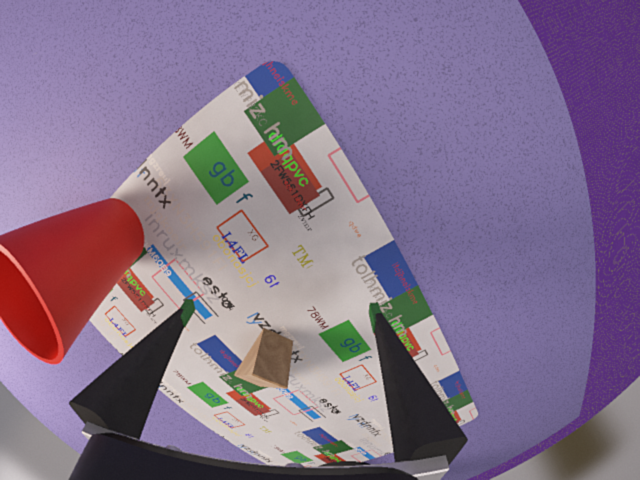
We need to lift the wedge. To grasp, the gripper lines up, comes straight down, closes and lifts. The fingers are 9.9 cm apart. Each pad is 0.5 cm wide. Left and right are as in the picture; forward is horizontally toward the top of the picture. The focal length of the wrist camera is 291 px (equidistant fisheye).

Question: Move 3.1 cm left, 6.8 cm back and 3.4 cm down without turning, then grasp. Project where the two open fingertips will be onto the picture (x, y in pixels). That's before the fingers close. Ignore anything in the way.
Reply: [194, 345] and [314, 352]

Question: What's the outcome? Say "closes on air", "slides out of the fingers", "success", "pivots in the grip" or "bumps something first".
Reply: success

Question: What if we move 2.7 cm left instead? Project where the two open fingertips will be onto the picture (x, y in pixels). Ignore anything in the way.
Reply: [157, 301] and [320, 308]

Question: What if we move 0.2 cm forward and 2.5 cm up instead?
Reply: [177, 328] and [376, 335]

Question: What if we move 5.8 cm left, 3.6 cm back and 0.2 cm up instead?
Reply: [135, 340] and [269, 355]

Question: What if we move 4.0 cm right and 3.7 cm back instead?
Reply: [268, 355] and [424, 351]

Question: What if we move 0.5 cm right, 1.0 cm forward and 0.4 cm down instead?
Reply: [202, 286] and [378, 288]
